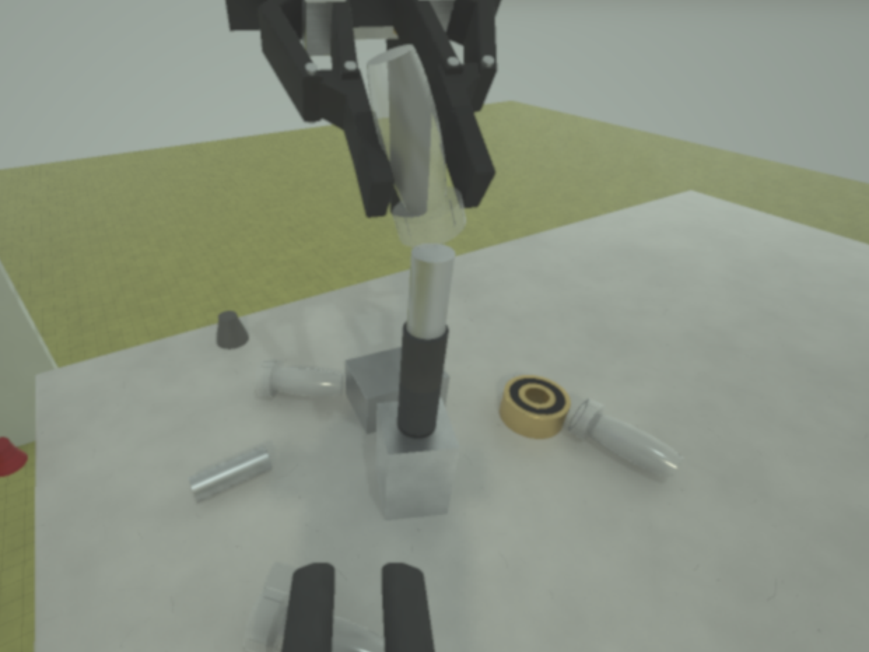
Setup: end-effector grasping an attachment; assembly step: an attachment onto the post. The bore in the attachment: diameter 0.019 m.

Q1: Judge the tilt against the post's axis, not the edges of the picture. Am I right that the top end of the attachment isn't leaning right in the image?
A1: Yes
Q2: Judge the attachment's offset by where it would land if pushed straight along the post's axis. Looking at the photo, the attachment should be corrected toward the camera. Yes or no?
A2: Yes
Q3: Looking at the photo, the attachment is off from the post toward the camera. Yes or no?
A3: No
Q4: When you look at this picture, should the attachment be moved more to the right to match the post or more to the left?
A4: right
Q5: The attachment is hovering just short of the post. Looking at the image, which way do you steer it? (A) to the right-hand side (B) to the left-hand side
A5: A
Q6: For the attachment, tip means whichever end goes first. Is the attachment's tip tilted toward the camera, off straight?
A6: No.
